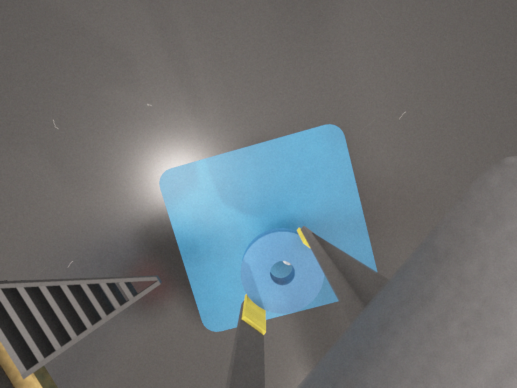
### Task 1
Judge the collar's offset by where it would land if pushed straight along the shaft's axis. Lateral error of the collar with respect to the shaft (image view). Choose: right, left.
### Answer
Left
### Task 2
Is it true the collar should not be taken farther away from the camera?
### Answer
Yes
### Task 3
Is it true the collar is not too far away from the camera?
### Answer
No
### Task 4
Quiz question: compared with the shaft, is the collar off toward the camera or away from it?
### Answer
Away from it
